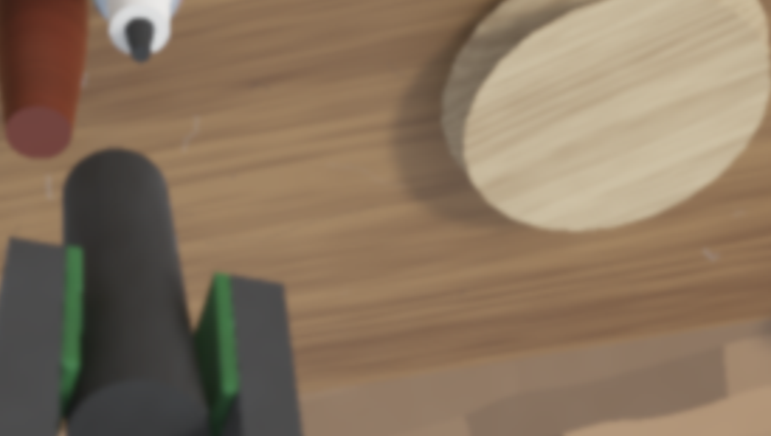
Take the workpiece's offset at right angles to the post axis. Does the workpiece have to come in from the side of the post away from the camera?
No

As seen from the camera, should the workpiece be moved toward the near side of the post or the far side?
far

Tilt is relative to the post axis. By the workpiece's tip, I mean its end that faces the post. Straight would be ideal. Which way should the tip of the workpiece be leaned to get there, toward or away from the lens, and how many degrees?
Toward the lens, 18.1°

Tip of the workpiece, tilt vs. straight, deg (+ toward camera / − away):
-18.1°

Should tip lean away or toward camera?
toward

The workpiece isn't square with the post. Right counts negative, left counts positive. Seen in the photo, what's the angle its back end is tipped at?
-1.8°

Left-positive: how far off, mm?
4.0 mm

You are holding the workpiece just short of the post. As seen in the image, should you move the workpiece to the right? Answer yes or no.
Yes

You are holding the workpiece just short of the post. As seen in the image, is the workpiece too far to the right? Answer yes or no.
No
